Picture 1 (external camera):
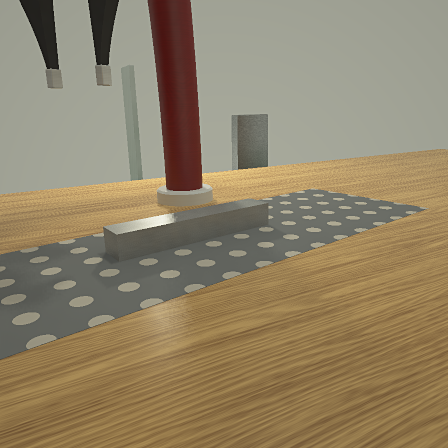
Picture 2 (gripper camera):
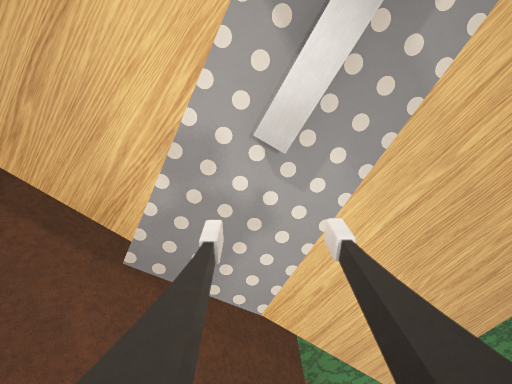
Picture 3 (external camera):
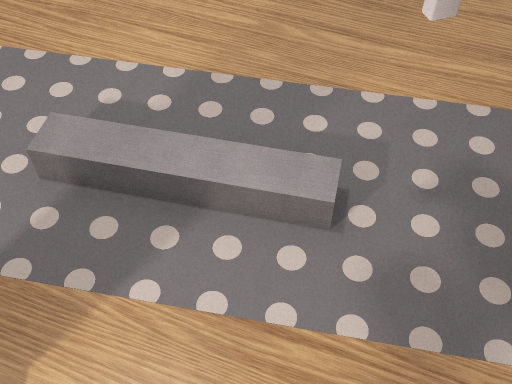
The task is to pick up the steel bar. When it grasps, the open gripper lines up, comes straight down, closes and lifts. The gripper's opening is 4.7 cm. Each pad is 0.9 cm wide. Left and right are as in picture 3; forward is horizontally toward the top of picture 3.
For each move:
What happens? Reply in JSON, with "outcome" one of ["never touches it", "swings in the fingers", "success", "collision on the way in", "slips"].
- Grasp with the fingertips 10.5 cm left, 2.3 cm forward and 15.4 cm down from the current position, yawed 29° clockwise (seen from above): {"outcome": "success"}
